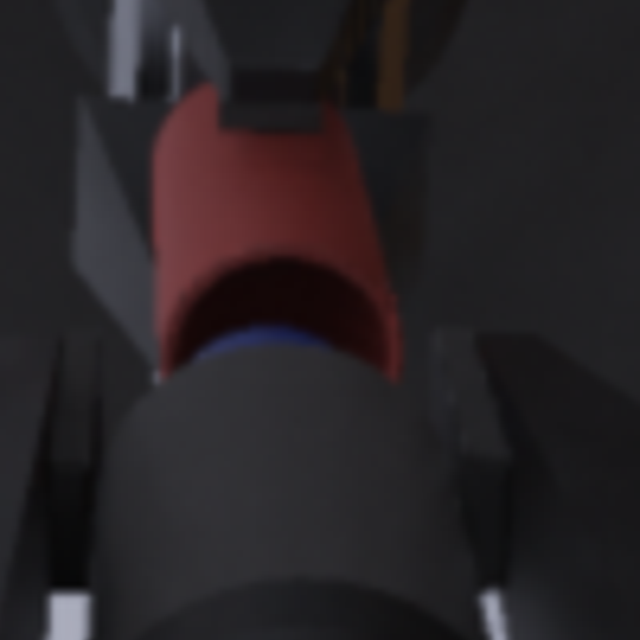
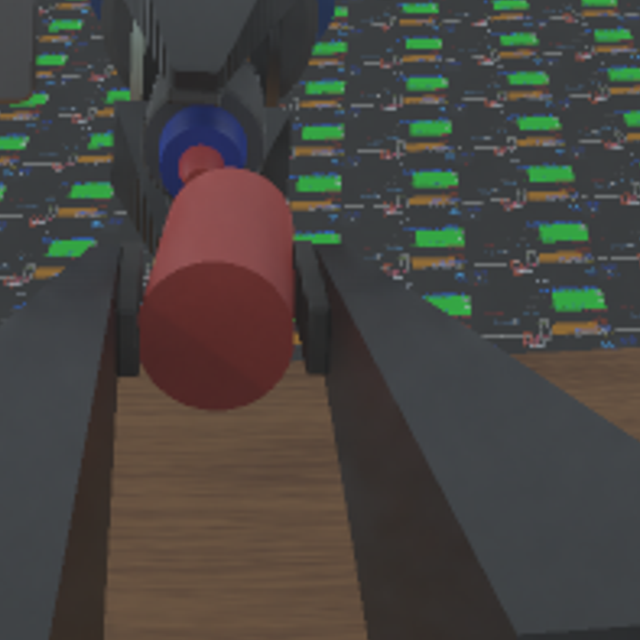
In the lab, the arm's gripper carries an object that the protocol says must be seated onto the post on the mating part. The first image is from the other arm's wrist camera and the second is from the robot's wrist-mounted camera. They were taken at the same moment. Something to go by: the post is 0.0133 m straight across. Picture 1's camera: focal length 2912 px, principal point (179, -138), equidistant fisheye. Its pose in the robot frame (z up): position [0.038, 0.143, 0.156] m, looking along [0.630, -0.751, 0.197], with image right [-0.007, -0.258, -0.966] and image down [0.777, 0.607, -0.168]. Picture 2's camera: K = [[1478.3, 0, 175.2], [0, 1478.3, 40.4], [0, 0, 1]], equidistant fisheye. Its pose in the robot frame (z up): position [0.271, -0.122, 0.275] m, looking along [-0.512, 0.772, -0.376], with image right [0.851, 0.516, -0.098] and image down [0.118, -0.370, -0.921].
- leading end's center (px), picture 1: (281, 358)
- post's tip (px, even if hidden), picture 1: (264, 378)
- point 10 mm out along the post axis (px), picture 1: (260, 325)
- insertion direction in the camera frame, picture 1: [0.00, 0.17, -0.99]
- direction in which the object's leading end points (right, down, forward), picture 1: [0.02, 0.20, -0.98]
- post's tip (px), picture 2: (199, 182)
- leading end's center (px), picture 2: (230, 228)
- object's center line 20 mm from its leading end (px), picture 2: (223, 275)
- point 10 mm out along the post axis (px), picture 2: (198, 202)
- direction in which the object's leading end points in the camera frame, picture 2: [0.07, -0.14, 0.99]
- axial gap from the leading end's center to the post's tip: 16 mm
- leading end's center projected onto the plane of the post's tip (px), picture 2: (230, 195)
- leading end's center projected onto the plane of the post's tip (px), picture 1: (290, 445)

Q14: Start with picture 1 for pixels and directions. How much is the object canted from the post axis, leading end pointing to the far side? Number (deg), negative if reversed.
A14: +2.0

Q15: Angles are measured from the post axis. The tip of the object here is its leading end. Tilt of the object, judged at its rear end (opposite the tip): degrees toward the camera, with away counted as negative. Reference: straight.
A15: 2.0°

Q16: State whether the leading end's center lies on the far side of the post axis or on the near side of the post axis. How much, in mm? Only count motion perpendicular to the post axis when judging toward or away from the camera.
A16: 4 mm to the far side

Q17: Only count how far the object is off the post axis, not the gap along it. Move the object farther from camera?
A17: No
